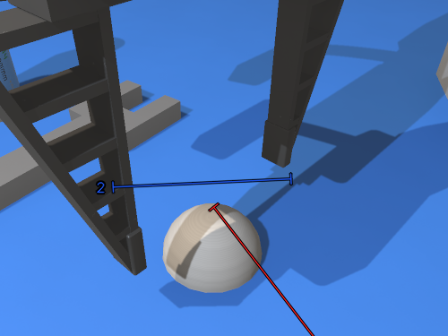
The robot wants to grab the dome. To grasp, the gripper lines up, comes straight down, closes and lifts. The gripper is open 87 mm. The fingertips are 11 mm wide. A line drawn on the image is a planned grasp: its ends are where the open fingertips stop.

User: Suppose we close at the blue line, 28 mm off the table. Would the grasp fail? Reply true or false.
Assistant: true
